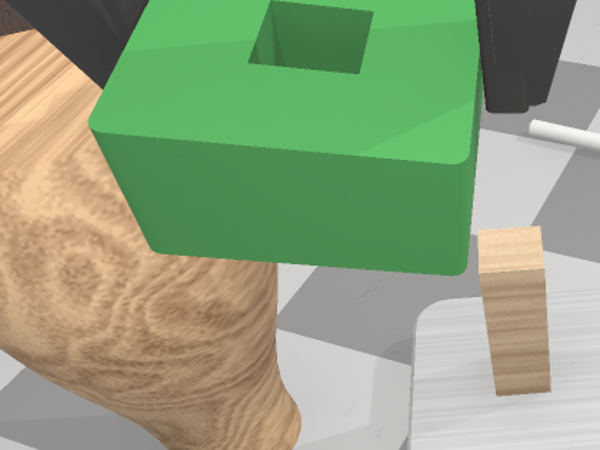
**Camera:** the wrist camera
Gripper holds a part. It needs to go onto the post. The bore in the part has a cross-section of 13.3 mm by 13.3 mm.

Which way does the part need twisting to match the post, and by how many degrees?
Counterclockwise, 5°
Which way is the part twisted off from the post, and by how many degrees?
Clockwise, 5°
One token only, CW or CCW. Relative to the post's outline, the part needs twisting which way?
CCW
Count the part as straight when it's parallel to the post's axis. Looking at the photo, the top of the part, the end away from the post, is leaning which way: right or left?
right
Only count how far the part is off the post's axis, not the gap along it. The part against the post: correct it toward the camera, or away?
away
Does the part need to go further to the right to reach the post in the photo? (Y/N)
Y
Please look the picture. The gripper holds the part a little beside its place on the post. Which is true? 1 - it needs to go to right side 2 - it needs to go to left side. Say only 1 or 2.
1
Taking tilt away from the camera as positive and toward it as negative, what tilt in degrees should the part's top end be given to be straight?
+8°
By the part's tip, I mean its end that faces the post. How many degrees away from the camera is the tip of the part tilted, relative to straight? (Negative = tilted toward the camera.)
8°
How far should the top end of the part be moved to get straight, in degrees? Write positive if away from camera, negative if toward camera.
+8°
